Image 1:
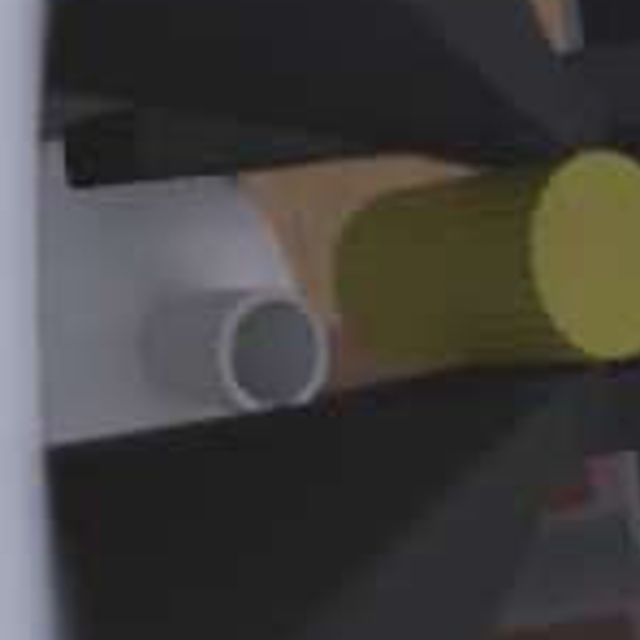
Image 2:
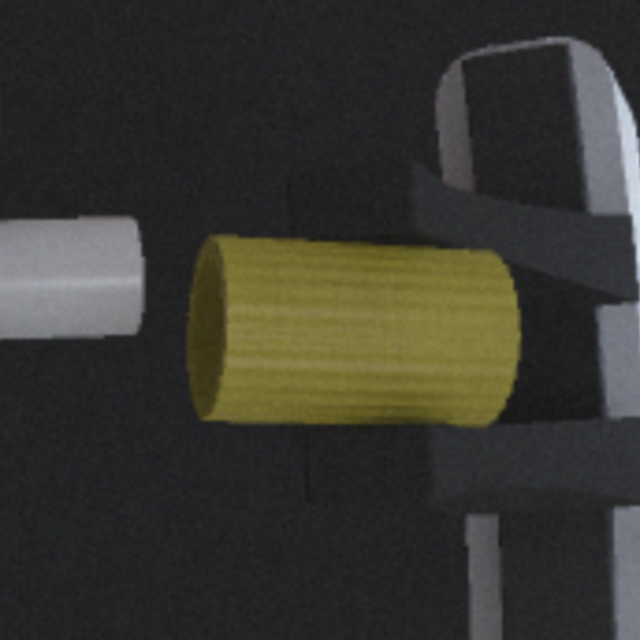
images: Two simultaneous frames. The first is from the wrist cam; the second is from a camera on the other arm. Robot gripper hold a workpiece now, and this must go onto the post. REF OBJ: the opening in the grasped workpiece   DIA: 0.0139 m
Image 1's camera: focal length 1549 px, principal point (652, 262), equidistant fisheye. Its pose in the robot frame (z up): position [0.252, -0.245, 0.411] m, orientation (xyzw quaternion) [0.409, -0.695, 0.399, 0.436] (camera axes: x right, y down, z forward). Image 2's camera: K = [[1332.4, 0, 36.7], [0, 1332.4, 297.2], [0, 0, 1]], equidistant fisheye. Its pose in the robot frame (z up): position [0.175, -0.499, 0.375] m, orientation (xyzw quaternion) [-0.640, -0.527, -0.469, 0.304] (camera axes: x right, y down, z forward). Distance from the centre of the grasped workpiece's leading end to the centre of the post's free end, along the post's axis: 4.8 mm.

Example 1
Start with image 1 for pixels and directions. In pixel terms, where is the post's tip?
(275, 353)

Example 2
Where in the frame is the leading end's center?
(407, 279)

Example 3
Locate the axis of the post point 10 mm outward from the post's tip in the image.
(331, 357)

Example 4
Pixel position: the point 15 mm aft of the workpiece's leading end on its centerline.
(502, 267)

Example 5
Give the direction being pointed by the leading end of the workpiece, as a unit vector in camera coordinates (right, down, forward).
[-0.71, 0.08, 0.70]

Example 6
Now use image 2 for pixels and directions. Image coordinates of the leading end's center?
(206, 328)

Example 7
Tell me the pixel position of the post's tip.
(133, 275)

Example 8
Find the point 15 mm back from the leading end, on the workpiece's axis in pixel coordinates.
(351, 333)

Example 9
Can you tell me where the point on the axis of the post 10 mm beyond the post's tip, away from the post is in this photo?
(224, 273)

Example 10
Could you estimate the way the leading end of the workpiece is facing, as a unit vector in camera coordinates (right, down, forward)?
[-1.00, -0.04, -0.09]

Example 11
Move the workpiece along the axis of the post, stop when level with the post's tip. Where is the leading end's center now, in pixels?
(158, 329)

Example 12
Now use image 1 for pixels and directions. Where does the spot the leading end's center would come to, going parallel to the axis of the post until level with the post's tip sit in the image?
(379, 279)

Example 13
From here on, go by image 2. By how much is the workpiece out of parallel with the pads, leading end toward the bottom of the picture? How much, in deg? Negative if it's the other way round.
-4

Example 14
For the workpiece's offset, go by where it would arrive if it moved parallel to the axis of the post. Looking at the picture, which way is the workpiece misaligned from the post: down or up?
Down

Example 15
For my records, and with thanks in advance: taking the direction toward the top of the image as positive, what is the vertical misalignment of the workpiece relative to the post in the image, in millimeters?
-6 mm

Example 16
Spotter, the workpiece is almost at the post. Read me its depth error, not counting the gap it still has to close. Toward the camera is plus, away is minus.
+13 mm
